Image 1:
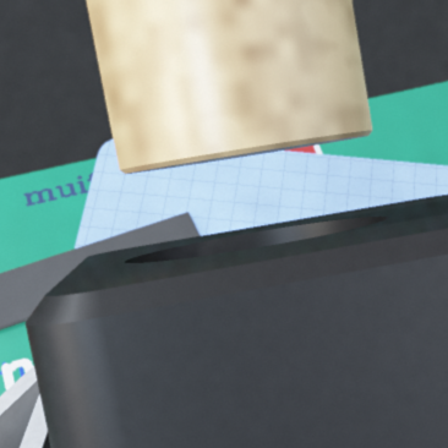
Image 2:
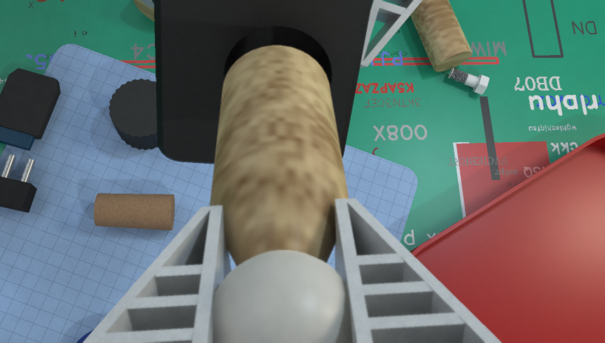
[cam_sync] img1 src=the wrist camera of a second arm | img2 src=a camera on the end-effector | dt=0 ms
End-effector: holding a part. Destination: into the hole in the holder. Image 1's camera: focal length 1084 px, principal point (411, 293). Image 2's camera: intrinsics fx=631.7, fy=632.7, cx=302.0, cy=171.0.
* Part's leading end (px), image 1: (248, 154)
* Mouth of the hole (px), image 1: (258, 238)
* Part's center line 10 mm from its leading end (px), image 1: (232, 62)
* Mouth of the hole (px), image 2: (278, 77)
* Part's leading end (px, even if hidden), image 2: (276, 94)
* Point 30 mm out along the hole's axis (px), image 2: (280, 138)
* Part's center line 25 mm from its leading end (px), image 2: (278, 148)
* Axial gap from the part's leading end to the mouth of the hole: 9.2 mm
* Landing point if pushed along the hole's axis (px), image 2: (275, 77)
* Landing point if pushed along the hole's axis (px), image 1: (263, 237)
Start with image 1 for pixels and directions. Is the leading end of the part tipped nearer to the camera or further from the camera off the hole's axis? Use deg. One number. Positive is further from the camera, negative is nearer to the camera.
0
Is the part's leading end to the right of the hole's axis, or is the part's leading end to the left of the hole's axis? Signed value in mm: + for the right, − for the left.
+0.6
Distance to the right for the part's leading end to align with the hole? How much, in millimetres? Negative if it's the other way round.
-0.6
